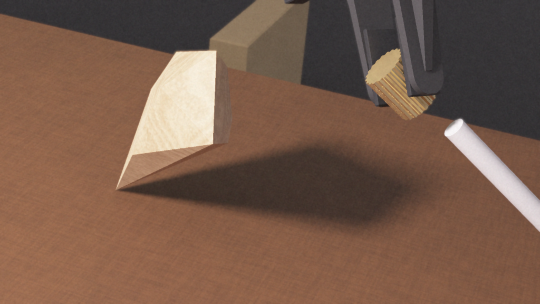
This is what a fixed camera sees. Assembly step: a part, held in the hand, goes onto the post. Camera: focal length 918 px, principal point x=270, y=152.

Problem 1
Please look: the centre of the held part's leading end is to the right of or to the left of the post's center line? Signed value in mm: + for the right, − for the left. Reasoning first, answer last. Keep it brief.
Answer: Leading end at x=419, y=102, post at x=453, y=127
Gap along the axis ≈ 15.4 mm
Pushed straight on, it lands at x=446, y=130
Its miss has a component of 7.1 px to the left
Scale that way ≈ 2.8 px/mm
Offset = 7.1 / 2.8 = 2.5 mm
So: -2.5

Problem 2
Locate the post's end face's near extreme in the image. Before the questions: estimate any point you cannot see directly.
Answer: x=457, y=131

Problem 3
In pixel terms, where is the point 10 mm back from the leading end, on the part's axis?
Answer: x=401, y=84

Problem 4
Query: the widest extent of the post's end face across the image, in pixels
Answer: 23

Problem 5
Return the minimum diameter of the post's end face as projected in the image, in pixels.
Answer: 10

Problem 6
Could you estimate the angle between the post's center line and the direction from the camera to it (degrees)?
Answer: 64

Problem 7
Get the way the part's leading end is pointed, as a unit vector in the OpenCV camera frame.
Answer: [0.70, 0.63, 0.35]
